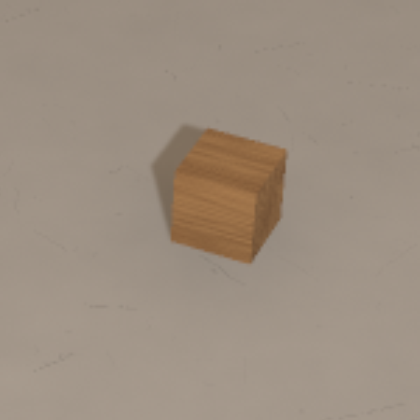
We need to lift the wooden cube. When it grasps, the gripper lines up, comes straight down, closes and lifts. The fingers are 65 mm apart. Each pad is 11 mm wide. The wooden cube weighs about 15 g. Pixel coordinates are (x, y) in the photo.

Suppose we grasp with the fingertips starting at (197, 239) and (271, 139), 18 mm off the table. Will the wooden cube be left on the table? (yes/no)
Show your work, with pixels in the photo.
Way in: clear.
The fingers overlap it by 11 mm from their tips.
Width at the pads: 28 mm
Once gripped, the pads press on it head-on.
Weight: about 15 g
Center of mass: (228, 195), 2 mm horizontally from the middle of where it's gripped
The pads can hold that.
Answer: no
